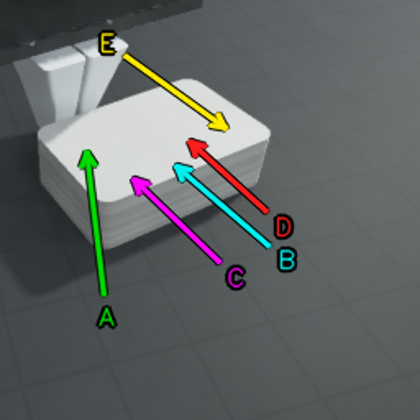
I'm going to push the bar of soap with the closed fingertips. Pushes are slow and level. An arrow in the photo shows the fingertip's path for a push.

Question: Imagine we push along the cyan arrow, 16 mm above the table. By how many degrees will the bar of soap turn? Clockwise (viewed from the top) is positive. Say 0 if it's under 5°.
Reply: 0
